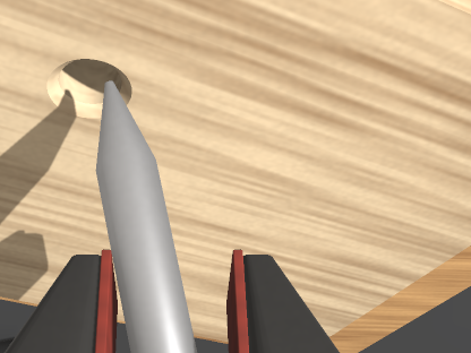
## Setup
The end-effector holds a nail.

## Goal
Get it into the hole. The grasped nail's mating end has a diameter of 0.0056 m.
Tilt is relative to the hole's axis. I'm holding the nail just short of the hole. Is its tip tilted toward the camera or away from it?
Toward the camera.
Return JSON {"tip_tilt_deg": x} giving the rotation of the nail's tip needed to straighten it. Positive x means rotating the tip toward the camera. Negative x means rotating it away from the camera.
{"tip_tilt_deg": -16.6}
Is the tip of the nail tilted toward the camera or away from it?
toward
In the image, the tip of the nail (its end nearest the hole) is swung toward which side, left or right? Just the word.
left
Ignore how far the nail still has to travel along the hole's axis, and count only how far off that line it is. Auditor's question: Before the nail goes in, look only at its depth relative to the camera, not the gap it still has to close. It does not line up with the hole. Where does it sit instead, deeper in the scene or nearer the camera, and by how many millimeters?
Nearer the camera, 3.1 mm
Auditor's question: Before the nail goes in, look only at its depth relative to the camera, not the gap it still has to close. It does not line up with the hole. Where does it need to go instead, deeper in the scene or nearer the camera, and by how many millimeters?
Deeper in the scene, 3.1 mm
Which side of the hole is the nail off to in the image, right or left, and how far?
Right, 1.8 mm
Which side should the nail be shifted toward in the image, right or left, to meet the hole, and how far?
Left, 1.8 mm
